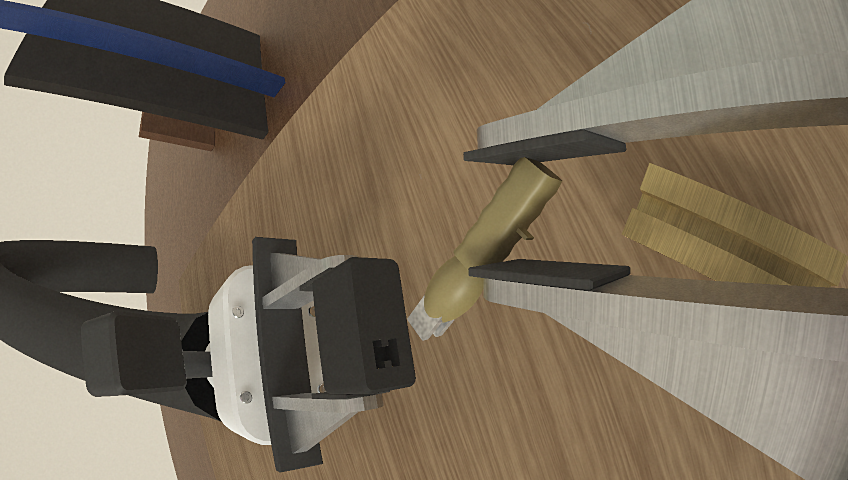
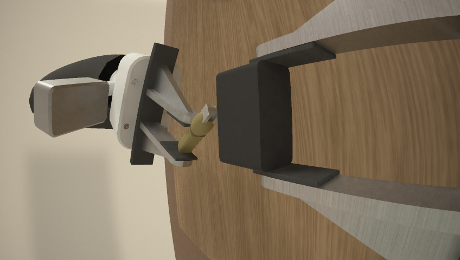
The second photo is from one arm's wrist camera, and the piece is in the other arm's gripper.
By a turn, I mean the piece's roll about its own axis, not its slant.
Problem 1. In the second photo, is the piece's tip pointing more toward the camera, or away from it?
toward
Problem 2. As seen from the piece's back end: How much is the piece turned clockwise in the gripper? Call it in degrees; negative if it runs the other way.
7
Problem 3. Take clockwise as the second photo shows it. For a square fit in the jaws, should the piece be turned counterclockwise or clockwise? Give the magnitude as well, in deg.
7° clockwise
